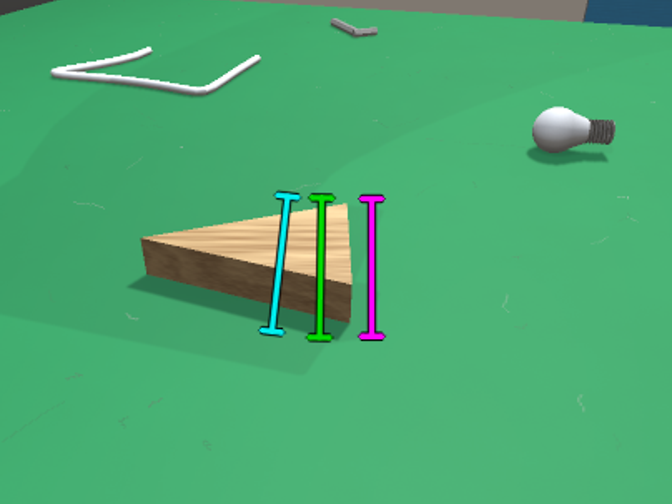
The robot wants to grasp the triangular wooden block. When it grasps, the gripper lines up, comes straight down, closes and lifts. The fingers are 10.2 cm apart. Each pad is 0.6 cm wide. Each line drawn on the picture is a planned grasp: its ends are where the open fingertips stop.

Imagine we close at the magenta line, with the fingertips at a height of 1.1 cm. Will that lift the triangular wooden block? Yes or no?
No
